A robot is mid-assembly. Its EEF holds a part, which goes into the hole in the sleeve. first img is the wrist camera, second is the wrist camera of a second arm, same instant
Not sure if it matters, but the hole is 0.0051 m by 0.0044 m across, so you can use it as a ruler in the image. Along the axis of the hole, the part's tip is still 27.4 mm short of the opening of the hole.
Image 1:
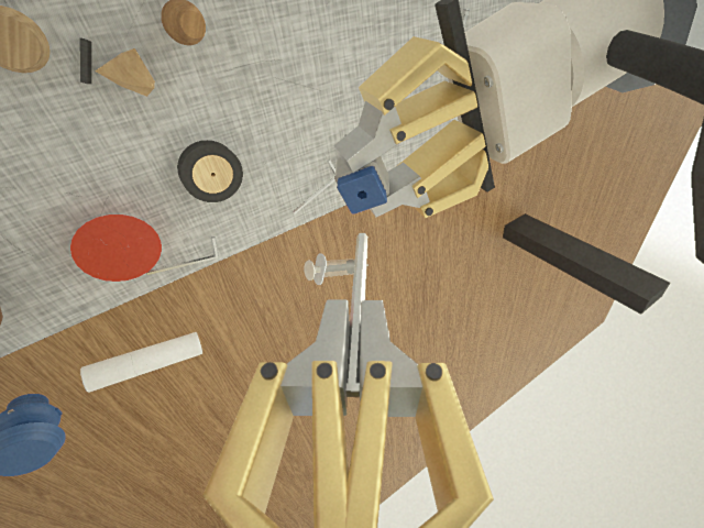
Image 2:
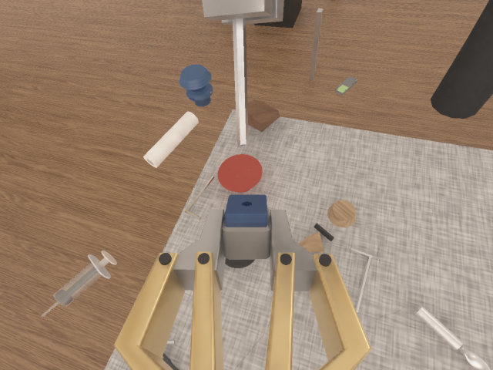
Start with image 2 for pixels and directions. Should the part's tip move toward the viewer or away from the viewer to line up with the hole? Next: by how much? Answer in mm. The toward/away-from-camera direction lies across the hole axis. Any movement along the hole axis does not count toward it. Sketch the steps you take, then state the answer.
Image 2: tip at (242, 144), hole at (246, 203)
Image 1: tip at (362, 236), hole at (362, 195)
Let g be the gap along the axis, d the offset away from image 2's camera, and s the offset to the right in image 2
s ≈ -1.2 mm
In image 2 it looks 24.3 mm out along the axis: 0.88 g + 0.47 d = 24.3
In image 1 it looks 0.4 mm across the axis (right is positive): -0.88 d - 0.47 s = 0.4
Solving: g = 27.5 mm, d = 0.2 mm
Answer: toward, 0.2 mm
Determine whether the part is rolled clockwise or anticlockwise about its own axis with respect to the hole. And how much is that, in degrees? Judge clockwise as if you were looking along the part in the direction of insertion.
Unclear from this view: somewhere between 34° clockwise and 6° clockwise. I'd look again from closer, or from another side.
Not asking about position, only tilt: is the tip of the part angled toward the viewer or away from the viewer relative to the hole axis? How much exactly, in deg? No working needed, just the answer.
toward, 2°
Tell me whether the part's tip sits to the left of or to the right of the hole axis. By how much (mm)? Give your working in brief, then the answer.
Tip at (242, 144), hole at (246, 203)
Gap along the axis ≈ 27.4 mm
Pushed straight in, it lands at (244, 203)
Its miss has a component of 2.5 px to the left
Scale that way ≈ 2.19 px/mm
Offset = 2.5 / 2.19 = 1.1 mm
Answer: left, 1.1 mm
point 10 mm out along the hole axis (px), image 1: (361, 208)
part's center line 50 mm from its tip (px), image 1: (355, 339)
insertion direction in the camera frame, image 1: [0.01, -0.74, 0.67]
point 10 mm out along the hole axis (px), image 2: (246, 183)
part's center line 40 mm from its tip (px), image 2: (239, 31)
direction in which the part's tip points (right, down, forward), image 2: [0.01, 0.92, 0.38]
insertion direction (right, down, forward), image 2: [0.01, 0.91, 0.42]
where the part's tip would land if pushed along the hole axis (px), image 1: (363, 197)
